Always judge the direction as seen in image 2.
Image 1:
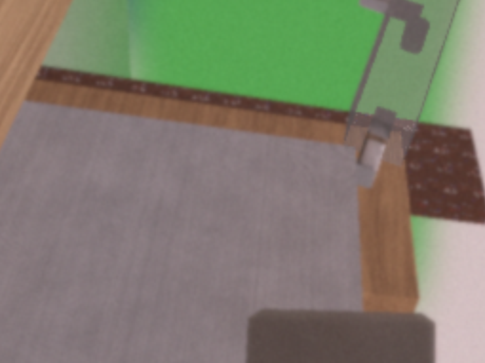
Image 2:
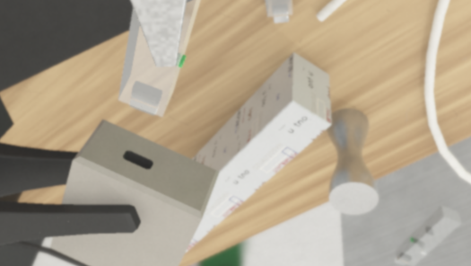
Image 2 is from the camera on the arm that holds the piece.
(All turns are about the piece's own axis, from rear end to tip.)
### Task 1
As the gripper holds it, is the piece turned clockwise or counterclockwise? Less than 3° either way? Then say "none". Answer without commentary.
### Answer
clockwise
